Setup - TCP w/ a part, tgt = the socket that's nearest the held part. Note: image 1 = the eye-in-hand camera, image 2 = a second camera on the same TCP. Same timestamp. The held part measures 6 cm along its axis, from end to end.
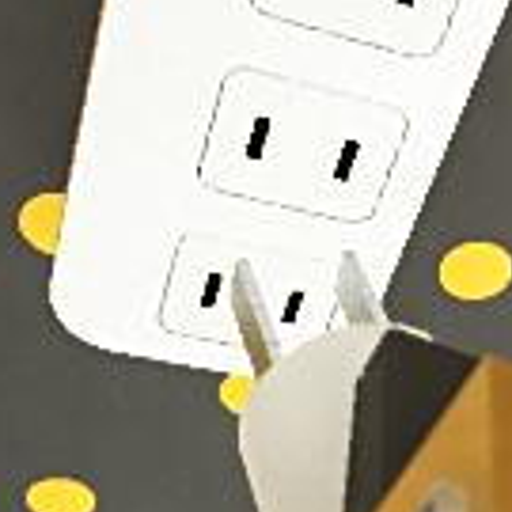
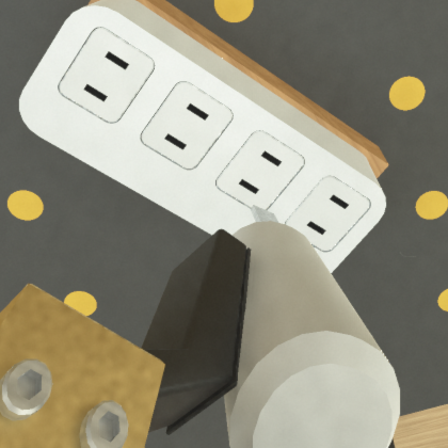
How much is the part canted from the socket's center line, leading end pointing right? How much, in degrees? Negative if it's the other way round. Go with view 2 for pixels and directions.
-9.6

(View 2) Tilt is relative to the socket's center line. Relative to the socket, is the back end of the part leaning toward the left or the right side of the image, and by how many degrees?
Toward the right side, 9.6 degrees

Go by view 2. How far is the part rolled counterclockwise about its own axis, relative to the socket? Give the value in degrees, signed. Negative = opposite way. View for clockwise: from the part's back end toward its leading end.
+7.1

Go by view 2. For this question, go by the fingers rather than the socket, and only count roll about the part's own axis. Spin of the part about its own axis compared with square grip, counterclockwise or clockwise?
Counterclockwise

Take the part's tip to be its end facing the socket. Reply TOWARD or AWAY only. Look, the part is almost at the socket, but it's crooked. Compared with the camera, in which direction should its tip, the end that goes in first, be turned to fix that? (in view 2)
TOWARD

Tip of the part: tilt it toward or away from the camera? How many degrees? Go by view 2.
Toward, 14.9°

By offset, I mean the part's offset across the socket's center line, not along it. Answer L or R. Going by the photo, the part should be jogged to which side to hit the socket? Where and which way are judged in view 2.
R
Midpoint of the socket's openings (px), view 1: [302, 149]
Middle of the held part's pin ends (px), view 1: [291, 272]
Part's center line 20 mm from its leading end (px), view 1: [343, 400]
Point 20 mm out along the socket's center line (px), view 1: [299, 236]
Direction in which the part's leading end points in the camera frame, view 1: [-0.38, -0.64, 0.67]
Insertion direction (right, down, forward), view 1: [-0.10, -0.60, 0.79]
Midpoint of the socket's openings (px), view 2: [260, 172]
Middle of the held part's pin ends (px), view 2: [251, 233]
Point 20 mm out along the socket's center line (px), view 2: [260, 210]
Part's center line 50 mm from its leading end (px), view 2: [303, 374]
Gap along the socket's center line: 30.0 mm
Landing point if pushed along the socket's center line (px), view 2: [252, 172]
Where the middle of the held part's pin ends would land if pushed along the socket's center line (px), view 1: [297, 135]

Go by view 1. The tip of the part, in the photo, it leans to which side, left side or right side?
left

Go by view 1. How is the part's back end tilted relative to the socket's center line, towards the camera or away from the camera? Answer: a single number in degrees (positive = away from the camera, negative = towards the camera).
+3.7

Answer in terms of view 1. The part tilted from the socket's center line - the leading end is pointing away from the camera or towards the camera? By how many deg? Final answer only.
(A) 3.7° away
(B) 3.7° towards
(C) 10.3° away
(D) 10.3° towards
B
